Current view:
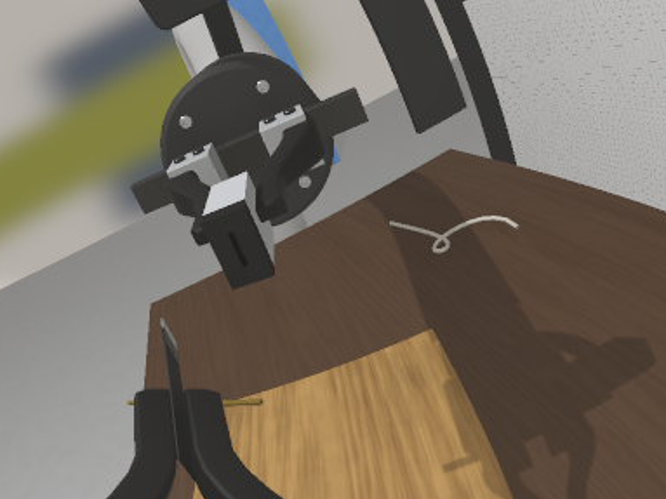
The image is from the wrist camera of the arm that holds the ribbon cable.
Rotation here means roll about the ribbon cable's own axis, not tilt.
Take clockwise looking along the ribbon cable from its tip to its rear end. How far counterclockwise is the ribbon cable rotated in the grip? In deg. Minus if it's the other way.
-30
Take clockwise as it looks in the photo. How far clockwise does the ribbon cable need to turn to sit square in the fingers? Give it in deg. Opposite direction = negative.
30
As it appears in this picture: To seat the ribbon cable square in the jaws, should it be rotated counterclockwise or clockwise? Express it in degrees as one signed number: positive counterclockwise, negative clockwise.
-30
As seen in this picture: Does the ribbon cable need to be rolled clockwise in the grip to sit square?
Yes
